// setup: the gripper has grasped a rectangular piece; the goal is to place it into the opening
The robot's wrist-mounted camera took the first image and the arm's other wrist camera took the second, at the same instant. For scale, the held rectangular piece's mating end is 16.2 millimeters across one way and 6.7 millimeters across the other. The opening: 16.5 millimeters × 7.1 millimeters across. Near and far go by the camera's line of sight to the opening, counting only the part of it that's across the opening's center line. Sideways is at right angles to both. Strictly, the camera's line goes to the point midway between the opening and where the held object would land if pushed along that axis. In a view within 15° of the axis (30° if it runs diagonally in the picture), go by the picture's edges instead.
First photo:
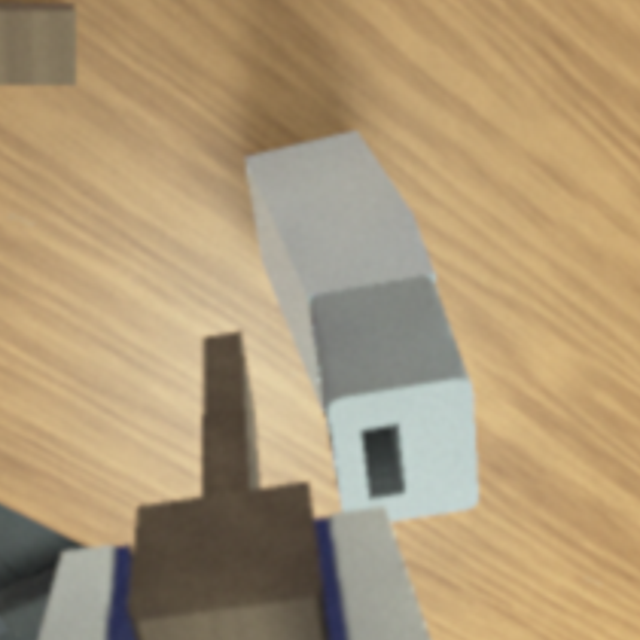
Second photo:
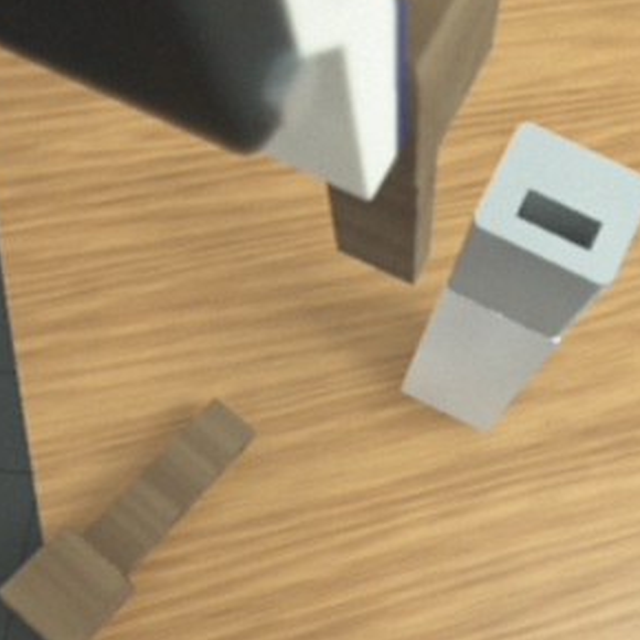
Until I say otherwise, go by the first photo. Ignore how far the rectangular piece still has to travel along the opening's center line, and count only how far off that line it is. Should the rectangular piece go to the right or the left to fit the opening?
It should go to the right.
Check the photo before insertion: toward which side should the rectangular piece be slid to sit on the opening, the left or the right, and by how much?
The right, 24.7 mm
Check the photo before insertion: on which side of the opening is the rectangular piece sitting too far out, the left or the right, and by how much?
The left, 24.7 mm
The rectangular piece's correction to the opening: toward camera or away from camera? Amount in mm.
Away from camera, 27.7 mm.
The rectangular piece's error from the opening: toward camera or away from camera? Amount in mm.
Toward camera, 27.7 mm.
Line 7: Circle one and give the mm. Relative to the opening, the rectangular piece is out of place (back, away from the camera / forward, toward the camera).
Forward, toward the camera, 27.7 mm
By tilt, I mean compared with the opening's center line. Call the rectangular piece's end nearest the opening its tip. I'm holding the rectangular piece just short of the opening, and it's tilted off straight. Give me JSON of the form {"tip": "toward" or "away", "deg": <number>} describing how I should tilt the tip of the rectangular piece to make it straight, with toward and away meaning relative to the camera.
{"tip": "toward", "deg": 5}
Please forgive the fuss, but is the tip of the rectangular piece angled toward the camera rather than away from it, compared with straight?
No
